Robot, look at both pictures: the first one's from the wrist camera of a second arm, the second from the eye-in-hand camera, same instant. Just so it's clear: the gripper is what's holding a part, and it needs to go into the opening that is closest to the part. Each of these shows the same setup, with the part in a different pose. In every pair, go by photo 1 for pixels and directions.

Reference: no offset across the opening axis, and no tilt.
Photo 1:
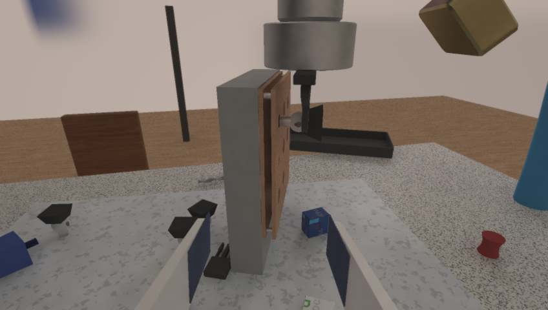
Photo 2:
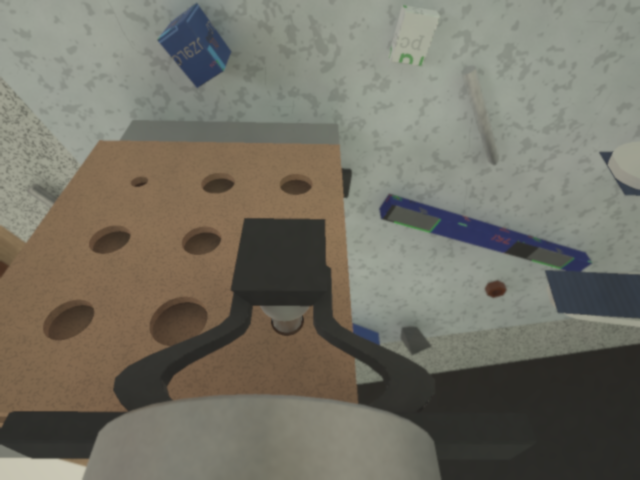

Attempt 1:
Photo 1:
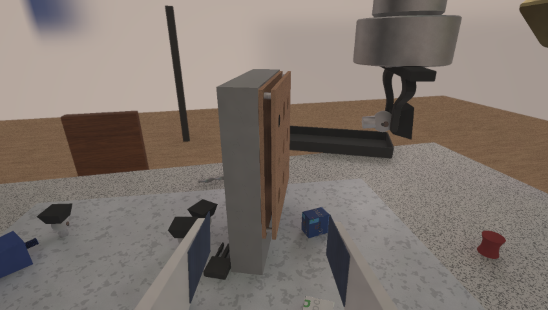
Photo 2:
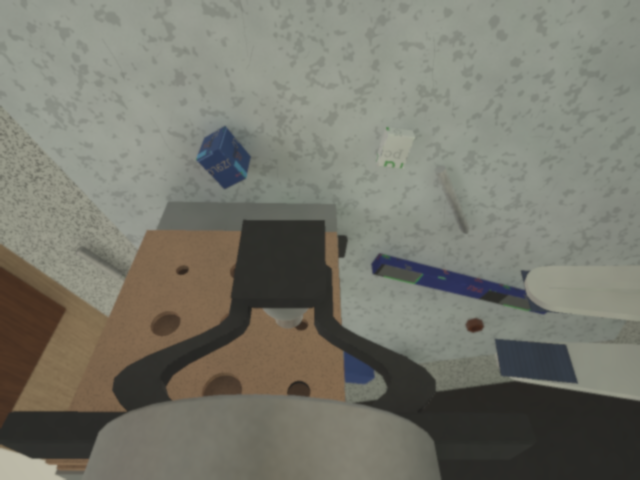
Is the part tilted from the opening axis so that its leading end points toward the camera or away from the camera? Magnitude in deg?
Away, 1°
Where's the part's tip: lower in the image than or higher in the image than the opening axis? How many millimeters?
Higher, 1.1 mm
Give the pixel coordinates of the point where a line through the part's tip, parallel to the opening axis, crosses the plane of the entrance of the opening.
(279, 119)
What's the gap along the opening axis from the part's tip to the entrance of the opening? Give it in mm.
67.3 mm

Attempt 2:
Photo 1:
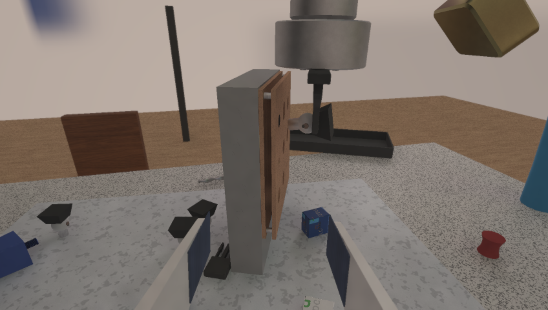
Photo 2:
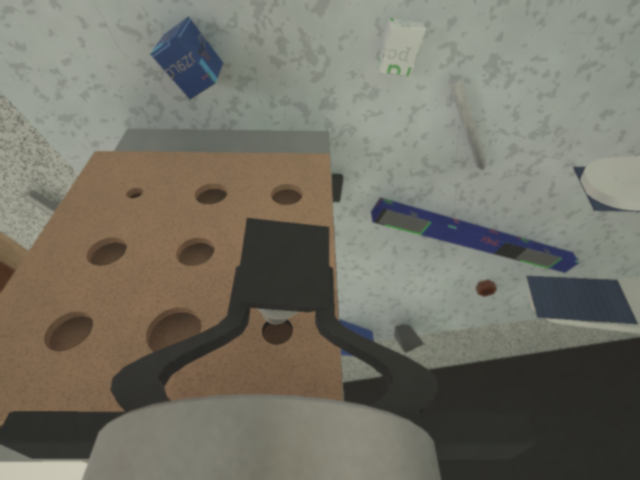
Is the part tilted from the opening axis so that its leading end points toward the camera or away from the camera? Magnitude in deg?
Away, 11°
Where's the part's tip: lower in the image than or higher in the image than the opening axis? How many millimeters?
Lower, 2.5 mm
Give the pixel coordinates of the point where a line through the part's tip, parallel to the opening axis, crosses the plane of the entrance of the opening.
(279, 124)
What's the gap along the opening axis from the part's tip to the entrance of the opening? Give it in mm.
8.2 mm
